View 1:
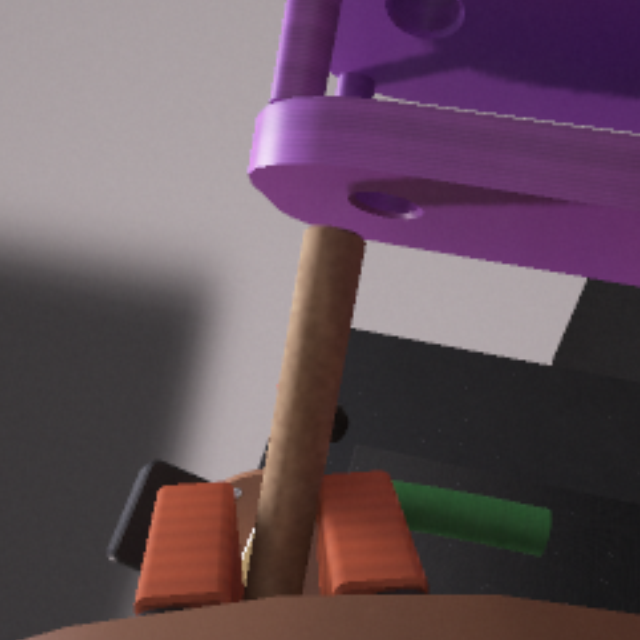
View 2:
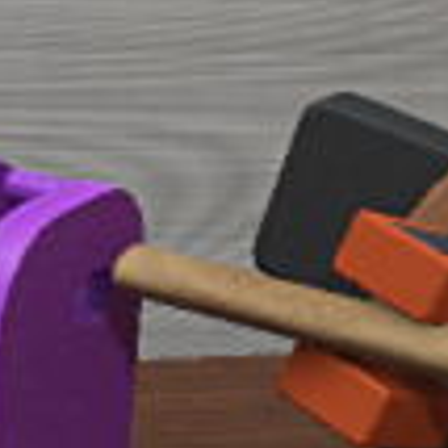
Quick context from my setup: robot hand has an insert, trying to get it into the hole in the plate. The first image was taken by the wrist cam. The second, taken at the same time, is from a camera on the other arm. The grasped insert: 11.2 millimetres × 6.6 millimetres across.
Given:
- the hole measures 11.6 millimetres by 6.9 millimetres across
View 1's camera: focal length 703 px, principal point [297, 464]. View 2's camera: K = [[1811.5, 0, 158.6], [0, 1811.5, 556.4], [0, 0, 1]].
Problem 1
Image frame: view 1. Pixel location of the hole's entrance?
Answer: [385, 206]
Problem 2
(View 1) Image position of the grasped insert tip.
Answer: [335, 234]
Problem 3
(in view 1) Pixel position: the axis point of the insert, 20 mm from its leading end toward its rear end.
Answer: [303, 421]
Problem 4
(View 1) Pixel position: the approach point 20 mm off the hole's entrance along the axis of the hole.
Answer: [348, 393]
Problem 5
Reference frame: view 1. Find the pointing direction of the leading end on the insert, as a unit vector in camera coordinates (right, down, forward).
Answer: [0.17, -0.97, -0.17]
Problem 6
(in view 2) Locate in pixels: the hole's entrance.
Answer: [96, 295]
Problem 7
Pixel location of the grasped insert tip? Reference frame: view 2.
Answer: [130, 268]
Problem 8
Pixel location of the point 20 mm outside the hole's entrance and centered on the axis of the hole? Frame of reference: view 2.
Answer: [229, 329]
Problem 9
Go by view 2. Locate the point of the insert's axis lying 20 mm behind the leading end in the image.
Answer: [264, 303]
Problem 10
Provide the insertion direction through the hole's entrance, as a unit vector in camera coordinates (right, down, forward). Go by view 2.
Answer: [-0.89, -0.28, 0.35]
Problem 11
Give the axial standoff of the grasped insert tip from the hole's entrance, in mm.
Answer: 3.9
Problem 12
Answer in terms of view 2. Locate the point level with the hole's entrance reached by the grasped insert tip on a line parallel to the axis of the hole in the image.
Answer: [104, 261]
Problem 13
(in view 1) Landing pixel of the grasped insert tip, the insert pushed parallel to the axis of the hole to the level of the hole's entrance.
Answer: [343, 196]
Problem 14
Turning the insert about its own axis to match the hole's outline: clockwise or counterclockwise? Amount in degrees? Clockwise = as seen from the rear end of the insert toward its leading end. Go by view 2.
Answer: 6 deg counterclockwise
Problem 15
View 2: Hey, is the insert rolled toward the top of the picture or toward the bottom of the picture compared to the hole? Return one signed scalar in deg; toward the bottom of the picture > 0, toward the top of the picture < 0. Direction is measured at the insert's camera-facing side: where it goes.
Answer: -6
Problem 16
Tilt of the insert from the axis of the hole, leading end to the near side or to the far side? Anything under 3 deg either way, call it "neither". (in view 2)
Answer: neither
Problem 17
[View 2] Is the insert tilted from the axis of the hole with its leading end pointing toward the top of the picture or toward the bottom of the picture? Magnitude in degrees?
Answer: 1 deg up
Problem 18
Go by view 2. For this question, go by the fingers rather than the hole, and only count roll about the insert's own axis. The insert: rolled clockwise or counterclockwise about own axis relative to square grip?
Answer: counterclockwise
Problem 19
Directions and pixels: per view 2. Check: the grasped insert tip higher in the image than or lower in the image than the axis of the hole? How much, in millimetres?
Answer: 4.7 mm higher
